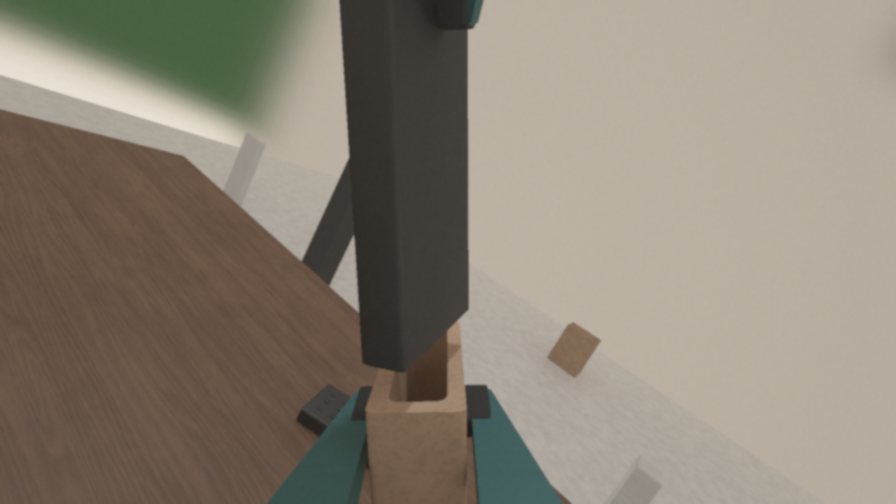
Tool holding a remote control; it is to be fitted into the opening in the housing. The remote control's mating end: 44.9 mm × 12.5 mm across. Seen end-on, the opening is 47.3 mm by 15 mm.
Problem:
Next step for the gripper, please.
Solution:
Roll the remote control 22.7 degrees counterclockwise, as seen from its back end. Move the remote control 7.3 mm away from the camera. Then guide it straight in.
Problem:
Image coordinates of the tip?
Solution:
(423, 334)
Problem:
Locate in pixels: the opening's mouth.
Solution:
(422, 356)
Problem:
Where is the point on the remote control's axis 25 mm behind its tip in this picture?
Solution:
(421, 248)
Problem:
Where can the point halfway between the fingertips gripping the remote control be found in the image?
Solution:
(414, 30)
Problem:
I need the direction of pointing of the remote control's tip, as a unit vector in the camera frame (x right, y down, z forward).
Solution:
[0.01, 0.98, 0.21]
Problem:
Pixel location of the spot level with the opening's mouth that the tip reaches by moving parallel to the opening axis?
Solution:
(424, 368)
